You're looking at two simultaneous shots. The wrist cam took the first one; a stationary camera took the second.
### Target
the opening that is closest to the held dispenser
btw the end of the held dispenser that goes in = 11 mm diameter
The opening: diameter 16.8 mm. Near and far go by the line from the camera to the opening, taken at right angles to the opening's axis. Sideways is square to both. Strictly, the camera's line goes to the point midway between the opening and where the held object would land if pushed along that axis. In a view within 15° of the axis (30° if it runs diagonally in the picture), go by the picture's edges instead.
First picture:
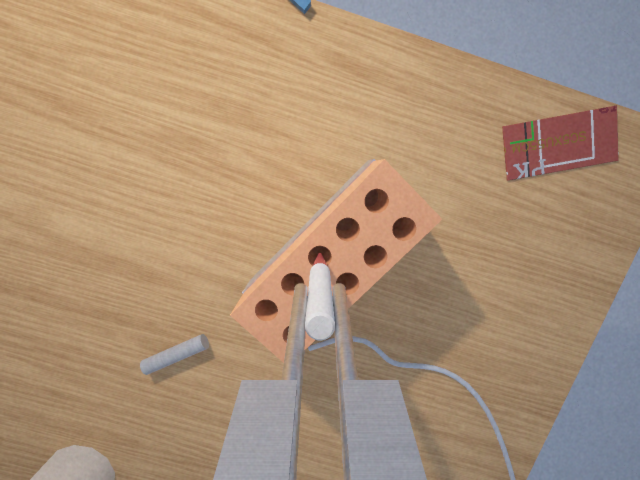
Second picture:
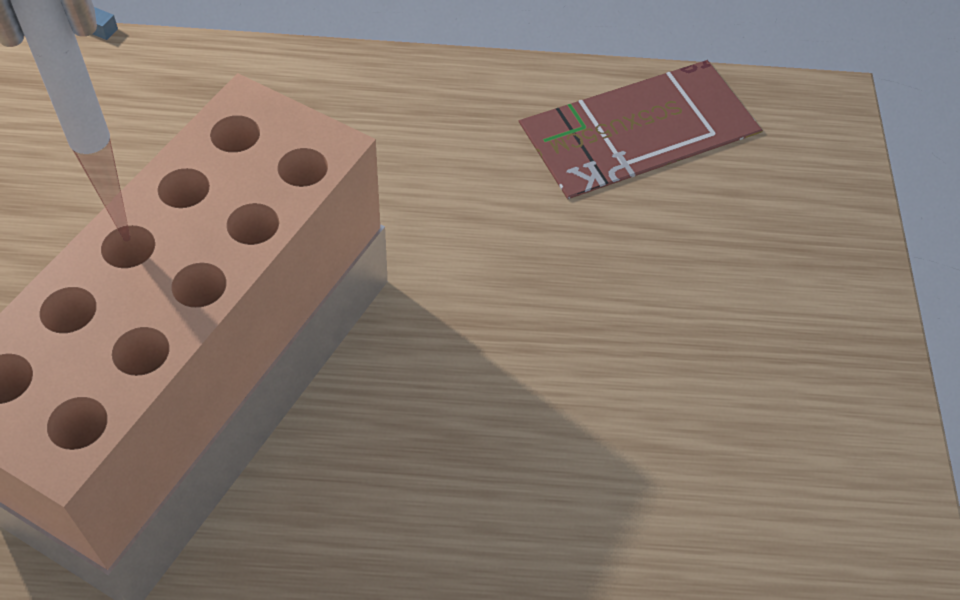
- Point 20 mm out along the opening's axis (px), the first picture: (319, 264)
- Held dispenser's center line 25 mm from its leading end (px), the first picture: (319, 263)
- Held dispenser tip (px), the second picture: (127, 238)
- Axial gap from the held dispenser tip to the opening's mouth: 1.0 mm
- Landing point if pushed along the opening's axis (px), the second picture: (127, 240)
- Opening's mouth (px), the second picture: (128, 246)
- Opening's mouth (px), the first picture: (319, 257)
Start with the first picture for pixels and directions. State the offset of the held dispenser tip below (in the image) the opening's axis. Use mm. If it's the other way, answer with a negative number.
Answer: -2.4
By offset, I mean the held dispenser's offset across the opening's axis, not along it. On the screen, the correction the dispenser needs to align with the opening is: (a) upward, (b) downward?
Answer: (b) downward
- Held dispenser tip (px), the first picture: (319, 254)
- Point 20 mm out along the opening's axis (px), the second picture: (113, 207)
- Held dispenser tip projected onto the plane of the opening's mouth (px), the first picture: (319, 254)
